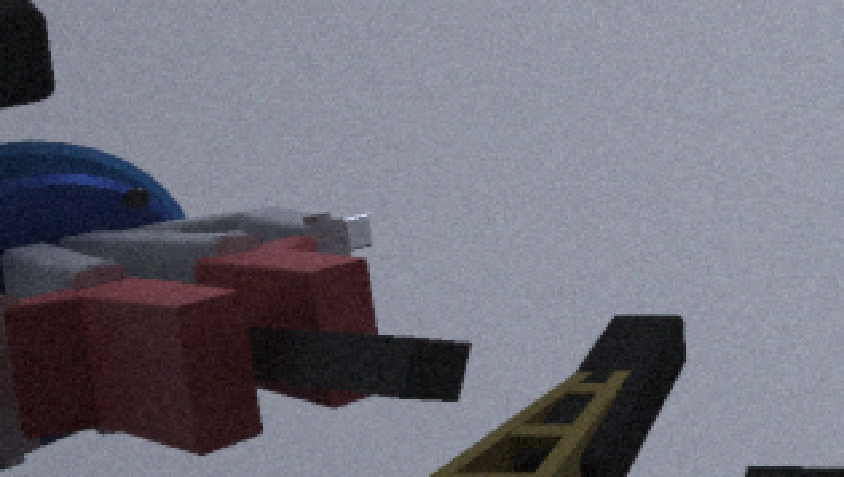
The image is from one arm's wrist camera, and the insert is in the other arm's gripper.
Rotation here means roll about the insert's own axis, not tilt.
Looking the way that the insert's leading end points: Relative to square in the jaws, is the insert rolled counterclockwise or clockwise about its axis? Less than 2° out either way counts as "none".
counterclockwise
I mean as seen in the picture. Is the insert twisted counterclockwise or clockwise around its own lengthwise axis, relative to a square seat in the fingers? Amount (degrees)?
clockwise, 24°
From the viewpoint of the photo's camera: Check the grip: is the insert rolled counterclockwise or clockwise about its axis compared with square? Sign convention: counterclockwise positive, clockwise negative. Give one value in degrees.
-24
